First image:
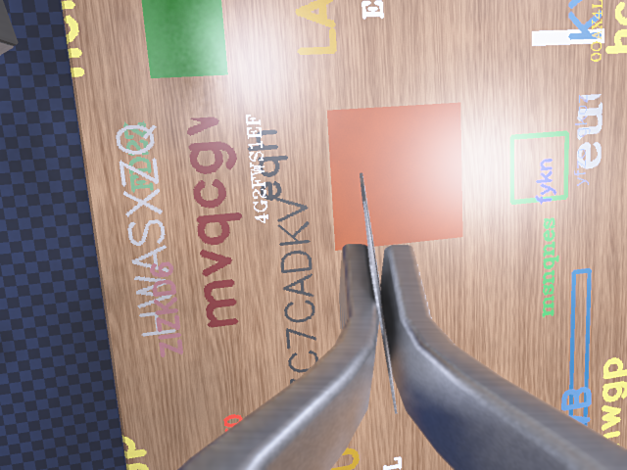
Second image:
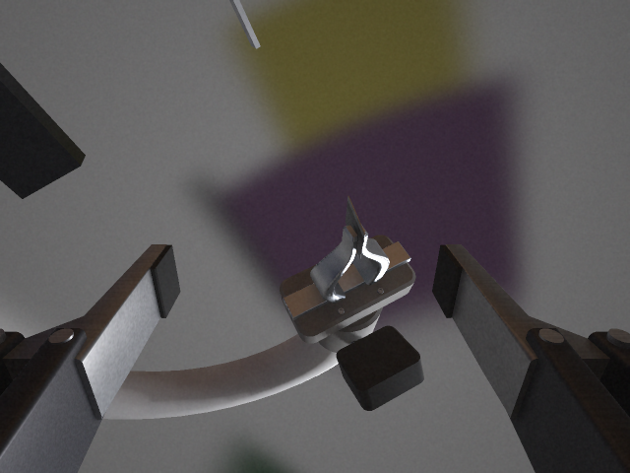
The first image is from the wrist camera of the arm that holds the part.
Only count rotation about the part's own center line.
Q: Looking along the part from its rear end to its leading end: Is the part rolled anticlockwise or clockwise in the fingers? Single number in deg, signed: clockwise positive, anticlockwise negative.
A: -12.1
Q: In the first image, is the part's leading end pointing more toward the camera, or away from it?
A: Away
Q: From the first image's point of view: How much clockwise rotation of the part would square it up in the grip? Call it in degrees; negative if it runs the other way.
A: 12.1
